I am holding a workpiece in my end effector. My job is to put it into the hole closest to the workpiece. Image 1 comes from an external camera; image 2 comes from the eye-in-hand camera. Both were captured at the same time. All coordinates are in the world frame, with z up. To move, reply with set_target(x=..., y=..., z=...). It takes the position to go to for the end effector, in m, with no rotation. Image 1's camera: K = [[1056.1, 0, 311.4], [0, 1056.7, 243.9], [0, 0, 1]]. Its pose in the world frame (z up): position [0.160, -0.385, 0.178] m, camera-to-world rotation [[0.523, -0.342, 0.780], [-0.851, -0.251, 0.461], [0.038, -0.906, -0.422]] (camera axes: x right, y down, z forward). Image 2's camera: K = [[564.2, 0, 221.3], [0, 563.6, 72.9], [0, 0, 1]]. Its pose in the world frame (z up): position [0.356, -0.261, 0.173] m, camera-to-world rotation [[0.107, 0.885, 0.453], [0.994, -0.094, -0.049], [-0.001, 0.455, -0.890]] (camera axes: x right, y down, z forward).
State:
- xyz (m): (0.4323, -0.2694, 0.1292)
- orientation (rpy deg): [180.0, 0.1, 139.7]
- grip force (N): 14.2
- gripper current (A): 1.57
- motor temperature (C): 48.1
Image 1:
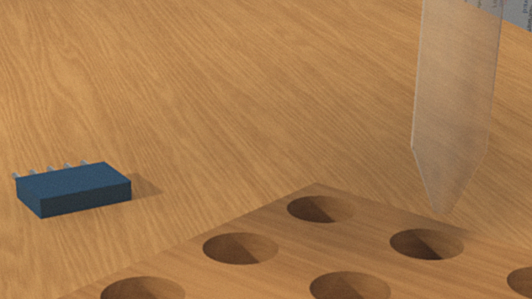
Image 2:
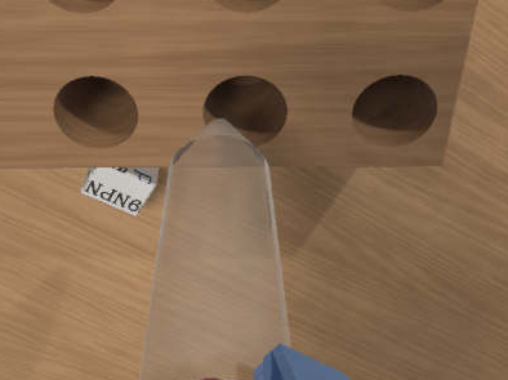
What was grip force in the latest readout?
14.2 N
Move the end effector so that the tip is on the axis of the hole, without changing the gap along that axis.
set_target(x=0.4377, y=-0.2629, z=0.1292)
